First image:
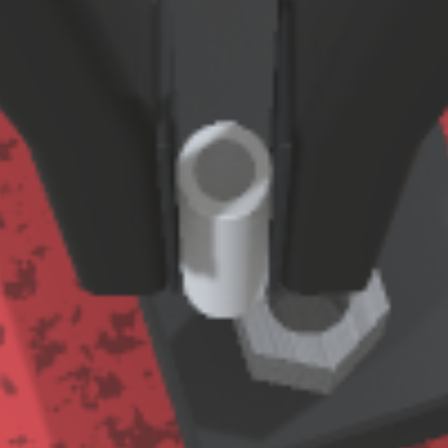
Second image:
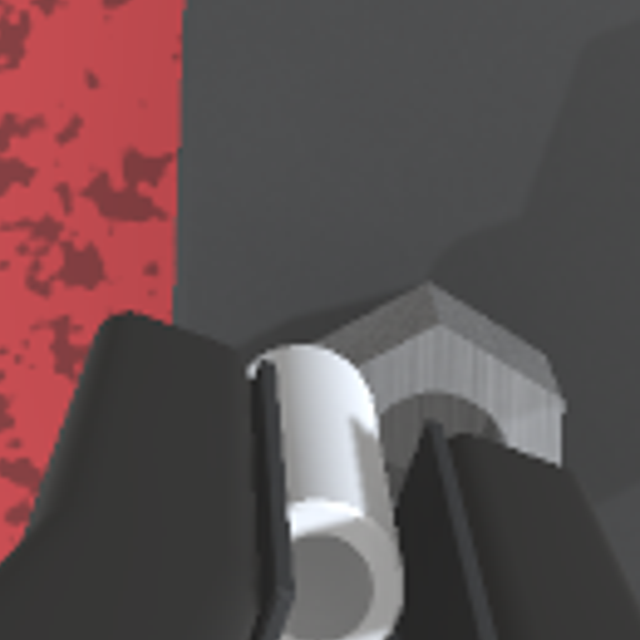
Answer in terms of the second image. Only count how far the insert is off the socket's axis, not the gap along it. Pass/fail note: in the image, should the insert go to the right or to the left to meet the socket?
To the right
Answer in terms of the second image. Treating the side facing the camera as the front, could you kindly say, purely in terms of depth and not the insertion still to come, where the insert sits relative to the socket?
In front of it
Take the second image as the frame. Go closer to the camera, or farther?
Farther.
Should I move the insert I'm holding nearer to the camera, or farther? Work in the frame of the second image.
I should move it farther.
